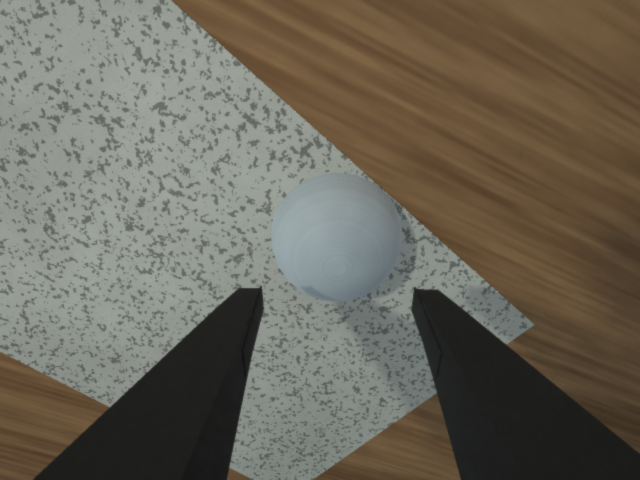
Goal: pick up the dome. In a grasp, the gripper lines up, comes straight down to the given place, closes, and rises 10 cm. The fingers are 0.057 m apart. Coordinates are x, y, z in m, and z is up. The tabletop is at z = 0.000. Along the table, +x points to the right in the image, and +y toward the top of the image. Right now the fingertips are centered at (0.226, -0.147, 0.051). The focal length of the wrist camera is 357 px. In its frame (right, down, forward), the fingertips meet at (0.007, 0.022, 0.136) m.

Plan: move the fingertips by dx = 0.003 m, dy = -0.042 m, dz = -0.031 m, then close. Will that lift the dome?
No

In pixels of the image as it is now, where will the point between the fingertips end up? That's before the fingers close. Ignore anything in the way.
(340, 331)
